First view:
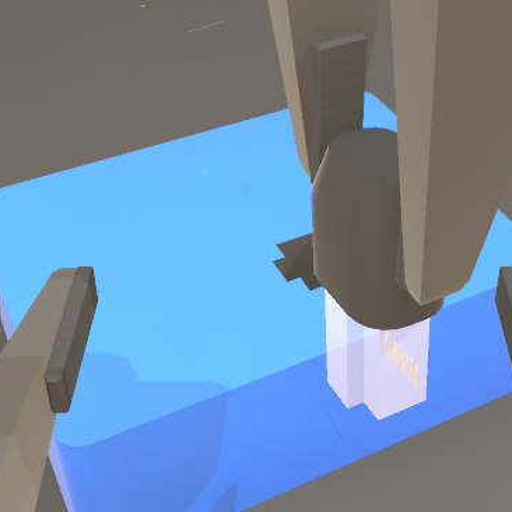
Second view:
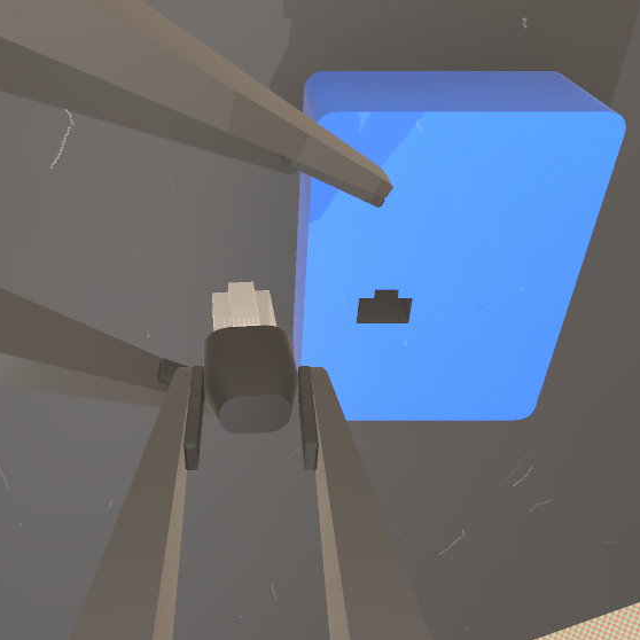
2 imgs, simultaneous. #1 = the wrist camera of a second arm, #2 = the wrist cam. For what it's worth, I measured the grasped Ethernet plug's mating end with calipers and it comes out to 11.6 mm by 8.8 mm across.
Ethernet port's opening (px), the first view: [312, 260]
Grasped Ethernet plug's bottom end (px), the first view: [376, 380]
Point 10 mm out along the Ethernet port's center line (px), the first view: [312, 210]
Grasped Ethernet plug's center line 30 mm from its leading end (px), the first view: [378, 174]
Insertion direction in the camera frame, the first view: [0.00, 0.80, 0.60]
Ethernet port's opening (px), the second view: [384, 310]
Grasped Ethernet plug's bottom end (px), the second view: [240, 304]
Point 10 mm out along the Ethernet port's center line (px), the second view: [392, 337]
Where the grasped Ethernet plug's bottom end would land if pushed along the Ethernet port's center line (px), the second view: [241, 280]
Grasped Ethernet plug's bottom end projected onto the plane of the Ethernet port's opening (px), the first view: [373, 427]

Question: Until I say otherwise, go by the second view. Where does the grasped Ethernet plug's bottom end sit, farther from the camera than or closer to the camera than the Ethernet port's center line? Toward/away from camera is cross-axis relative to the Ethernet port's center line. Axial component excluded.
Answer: Closer

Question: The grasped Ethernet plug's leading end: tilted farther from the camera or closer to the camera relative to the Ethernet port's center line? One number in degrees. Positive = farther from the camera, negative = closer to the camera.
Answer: -1

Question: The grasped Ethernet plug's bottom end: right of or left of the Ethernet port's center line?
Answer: Left

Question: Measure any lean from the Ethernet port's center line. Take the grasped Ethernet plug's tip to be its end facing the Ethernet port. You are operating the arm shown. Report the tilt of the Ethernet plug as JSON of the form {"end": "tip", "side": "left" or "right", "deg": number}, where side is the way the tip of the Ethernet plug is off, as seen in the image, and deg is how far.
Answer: {"end": "tip", "side": "left", "deg": 5}

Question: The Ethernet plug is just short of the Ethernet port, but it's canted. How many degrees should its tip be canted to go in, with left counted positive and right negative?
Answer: -5°

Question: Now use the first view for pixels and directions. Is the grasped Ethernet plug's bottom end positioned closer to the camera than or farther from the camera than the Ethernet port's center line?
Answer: Closer

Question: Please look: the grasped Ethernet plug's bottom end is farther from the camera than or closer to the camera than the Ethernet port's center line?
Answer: Closer
